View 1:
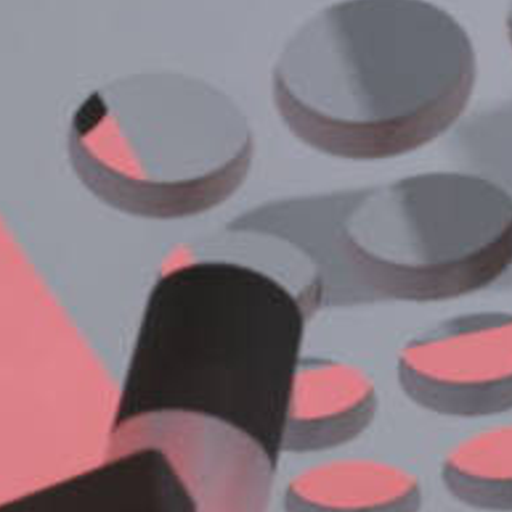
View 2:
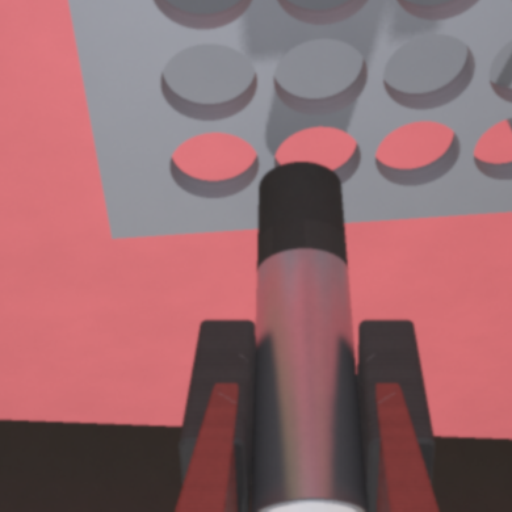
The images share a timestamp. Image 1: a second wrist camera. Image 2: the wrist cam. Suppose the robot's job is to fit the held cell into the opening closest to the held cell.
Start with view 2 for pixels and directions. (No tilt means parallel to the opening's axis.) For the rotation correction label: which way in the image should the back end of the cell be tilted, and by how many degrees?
Right, 5°
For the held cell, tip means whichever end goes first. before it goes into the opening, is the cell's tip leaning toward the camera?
yes
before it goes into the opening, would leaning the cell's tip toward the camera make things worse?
yes
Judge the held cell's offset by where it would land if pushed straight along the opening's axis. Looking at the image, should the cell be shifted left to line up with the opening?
No
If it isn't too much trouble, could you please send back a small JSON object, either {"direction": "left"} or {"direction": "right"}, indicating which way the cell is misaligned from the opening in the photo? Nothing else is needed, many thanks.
{"direction": "left"}
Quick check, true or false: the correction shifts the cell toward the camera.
False
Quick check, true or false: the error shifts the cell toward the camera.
True
